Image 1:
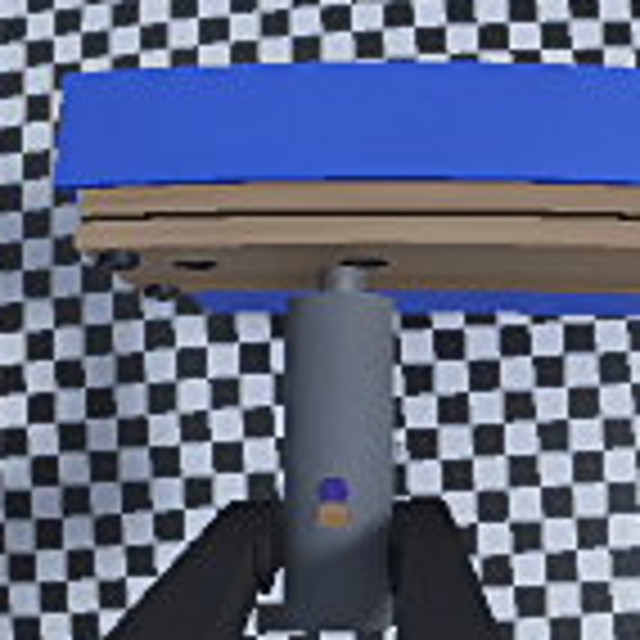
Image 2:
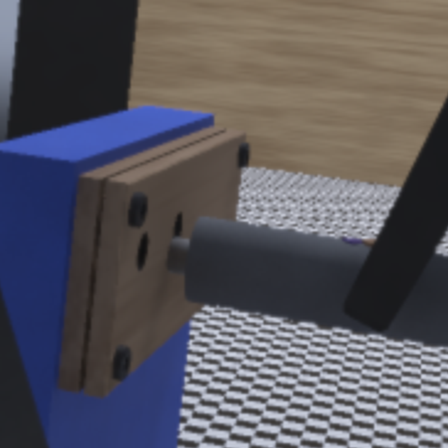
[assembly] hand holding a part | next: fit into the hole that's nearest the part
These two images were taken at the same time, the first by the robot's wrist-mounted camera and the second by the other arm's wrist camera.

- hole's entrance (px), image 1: (364, 263)
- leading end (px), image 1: (341, 269)
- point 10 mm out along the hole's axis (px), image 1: (362, 325)
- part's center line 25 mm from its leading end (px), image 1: (338, 424)
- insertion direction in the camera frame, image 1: [0.01, -1.00, -0.03]
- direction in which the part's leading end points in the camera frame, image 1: [0.01, -1.00, -0.03]
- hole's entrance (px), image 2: (177, 229)
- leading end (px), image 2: (171, 254)
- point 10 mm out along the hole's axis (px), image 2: (225, 237)
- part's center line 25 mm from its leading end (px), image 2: (293, 275)
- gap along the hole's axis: 0.1 mm
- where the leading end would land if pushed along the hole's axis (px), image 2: (170, 254)
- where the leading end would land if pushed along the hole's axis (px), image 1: (341, 268)

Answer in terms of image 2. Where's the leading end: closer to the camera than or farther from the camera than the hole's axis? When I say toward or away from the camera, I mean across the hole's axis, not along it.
closer

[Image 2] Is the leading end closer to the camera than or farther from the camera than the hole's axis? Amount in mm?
3.0 mm closer

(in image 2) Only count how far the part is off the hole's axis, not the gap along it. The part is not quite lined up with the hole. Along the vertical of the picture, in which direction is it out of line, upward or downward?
Downward

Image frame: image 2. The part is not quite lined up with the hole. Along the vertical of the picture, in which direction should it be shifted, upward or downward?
Upward

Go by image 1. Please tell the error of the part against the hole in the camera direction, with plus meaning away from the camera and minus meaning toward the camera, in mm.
+4.9 mm
